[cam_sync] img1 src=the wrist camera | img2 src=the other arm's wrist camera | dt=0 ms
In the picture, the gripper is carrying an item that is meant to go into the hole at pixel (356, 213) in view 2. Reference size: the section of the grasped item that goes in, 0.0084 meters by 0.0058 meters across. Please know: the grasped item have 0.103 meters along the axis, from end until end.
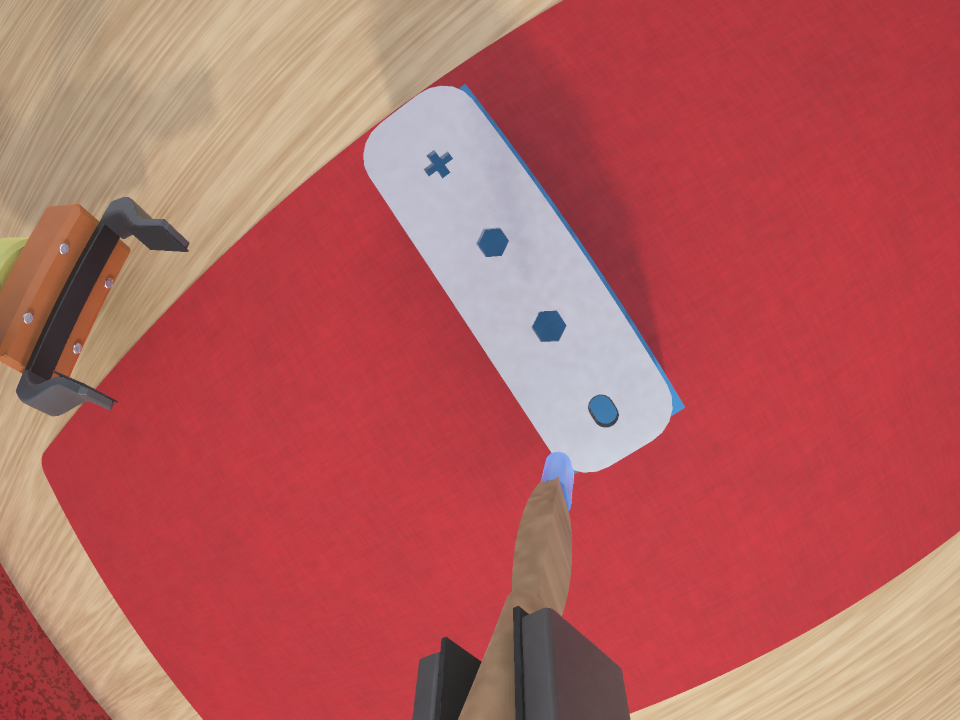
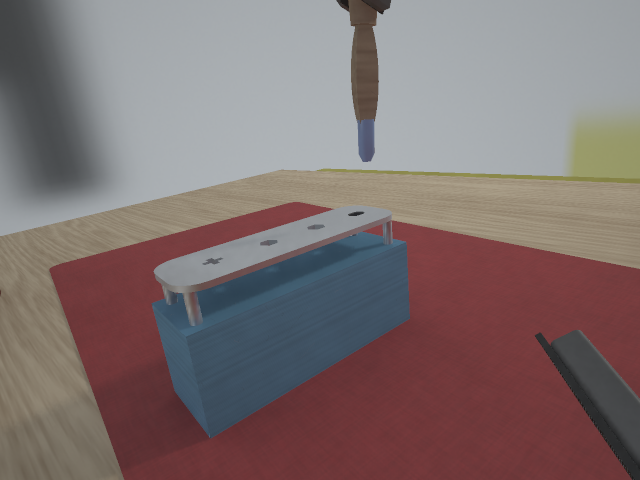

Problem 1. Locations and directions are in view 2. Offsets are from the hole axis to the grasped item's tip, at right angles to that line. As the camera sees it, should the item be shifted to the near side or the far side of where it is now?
the far side
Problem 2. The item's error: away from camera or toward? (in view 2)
Toward the camera.
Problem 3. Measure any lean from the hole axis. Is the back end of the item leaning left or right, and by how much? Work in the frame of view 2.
Right, 3°
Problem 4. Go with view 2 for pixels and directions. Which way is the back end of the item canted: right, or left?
It's canted right.
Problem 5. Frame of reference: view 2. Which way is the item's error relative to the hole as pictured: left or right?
Right
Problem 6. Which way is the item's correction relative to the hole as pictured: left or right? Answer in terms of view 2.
Left
